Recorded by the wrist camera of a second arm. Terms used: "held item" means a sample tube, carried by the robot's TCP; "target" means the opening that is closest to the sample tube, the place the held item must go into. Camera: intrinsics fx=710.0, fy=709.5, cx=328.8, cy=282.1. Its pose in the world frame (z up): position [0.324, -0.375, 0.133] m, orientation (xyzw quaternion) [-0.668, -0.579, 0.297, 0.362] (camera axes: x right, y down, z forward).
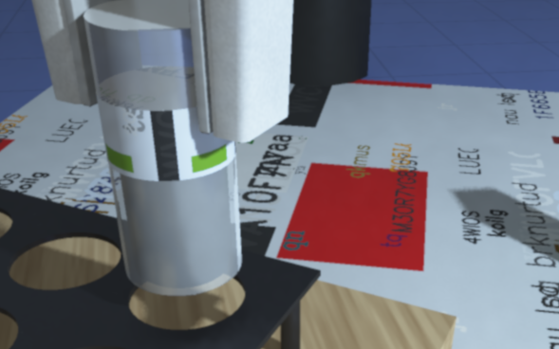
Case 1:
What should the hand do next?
It's lined up and straight, so slide it straight in.
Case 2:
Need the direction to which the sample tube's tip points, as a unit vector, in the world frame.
[0.00, 0.00, -1.00]
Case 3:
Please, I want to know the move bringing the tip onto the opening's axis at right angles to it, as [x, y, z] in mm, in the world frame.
[0.0, -0.1, 0.0]
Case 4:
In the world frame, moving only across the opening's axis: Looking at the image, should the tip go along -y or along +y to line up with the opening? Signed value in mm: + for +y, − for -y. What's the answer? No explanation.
0
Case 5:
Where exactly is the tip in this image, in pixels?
x=184, y=266
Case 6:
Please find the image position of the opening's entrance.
x=187, y=294
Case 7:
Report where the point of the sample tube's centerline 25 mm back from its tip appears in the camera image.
x=173, y=162
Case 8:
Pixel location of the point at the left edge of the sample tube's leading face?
x=132, y=271
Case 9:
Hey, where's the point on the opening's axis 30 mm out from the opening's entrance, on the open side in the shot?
x=174, y=173
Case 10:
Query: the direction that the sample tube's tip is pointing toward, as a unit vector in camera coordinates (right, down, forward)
[-0.02, 0.83, 0.56]
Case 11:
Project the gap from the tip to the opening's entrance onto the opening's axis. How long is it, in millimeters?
7 mm
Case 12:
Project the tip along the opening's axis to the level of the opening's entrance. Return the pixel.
x=187, y=294
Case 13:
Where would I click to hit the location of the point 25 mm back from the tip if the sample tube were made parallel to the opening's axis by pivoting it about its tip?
x=173, y=162
